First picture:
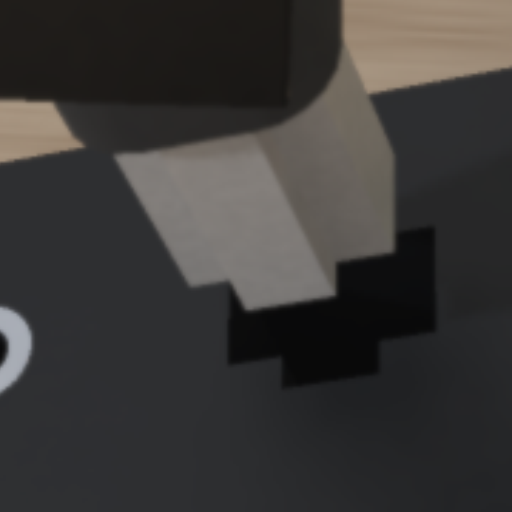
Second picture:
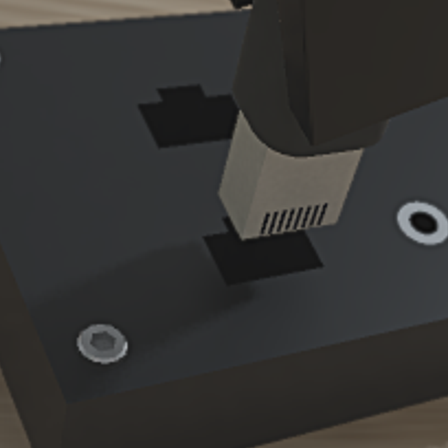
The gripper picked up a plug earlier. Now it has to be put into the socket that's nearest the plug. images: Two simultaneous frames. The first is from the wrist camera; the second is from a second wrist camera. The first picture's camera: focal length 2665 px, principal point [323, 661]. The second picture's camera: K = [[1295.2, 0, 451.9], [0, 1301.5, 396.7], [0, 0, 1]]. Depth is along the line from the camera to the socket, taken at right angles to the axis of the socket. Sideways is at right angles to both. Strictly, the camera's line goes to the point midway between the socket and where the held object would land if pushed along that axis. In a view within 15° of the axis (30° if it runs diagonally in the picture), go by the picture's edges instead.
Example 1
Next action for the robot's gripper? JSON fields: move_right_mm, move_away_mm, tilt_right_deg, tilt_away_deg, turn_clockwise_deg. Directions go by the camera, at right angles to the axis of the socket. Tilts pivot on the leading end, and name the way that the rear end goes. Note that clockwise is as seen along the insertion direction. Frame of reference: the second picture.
{"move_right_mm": -0.1, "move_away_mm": 0.0, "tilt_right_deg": 0, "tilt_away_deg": 0, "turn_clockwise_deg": 0}
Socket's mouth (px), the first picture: [331, 295]
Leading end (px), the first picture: [293, 223]
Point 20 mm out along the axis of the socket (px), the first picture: [219, 74]
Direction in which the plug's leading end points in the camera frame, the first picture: [0.29, 0.45, 0.85]
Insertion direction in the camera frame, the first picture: [0.29, 0.45, 0.85]
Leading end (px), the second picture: [277, 210]
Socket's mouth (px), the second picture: [263, 251]
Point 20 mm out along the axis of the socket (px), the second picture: [303, 126]
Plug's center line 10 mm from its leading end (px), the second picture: [297, 146]
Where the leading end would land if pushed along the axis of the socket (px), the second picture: [264, 251]
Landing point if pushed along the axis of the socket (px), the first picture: [329, 295]
